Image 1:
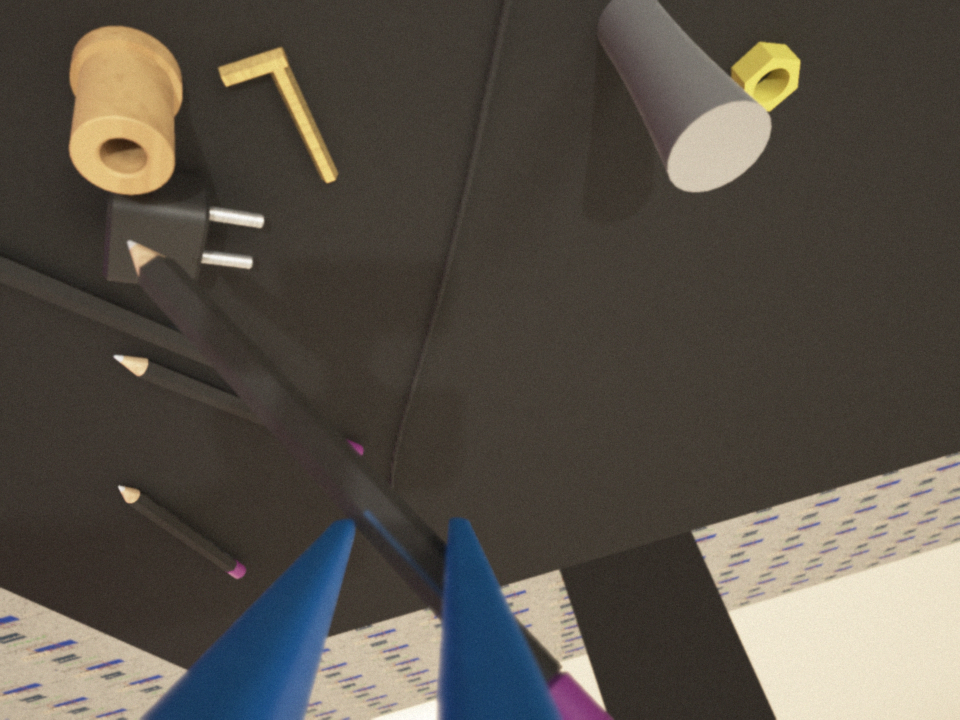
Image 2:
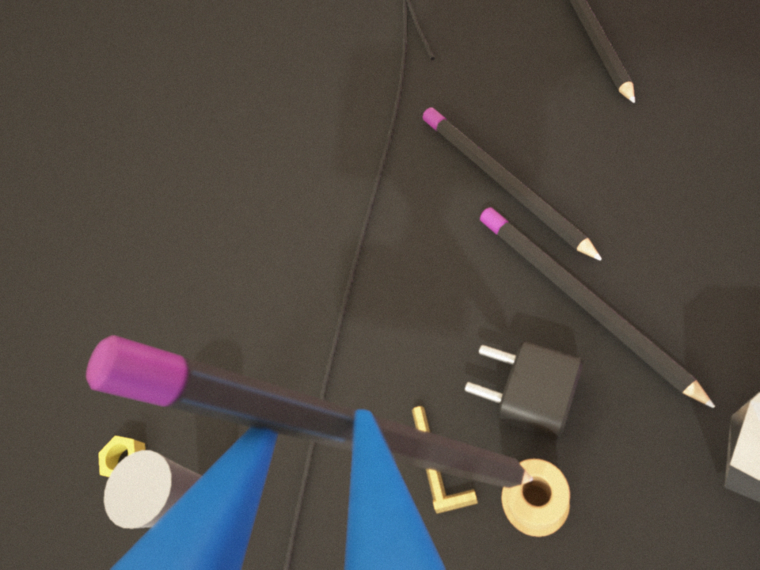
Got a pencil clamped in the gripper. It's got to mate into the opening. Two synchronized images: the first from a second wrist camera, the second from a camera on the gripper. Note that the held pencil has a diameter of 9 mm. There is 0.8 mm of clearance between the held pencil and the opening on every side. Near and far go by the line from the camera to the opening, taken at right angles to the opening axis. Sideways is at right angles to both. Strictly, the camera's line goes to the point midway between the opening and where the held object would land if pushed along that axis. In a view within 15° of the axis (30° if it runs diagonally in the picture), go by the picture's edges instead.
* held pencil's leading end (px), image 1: [129, 242]
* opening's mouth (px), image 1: [123, 158]
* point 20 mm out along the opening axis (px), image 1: [120, 212]
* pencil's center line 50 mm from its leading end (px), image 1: [258, 381]
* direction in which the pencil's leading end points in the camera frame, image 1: [-0.69, -0.61, 0.39]
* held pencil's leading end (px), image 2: [531, 478]
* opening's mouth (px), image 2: [536, 491]
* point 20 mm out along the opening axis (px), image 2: [538, 483]
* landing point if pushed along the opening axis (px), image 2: [530, 490]
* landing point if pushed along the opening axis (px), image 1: [133, 158]

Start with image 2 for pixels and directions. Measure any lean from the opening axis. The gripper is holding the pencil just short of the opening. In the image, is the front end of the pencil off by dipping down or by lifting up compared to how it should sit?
down

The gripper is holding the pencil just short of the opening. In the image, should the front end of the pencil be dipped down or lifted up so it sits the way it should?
up

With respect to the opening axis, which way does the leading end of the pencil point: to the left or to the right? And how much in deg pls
right, 30°

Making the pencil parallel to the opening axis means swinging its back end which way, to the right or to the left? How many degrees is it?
right, 30°

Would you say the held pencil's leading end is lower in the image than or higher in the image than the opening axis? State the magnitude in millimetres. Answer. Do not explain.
higher, 0.3 mm

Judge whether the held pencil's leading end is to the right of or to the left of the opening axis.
left

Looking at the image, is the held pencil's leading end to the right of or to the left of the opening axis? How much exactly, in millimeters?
left, 2.2 mm
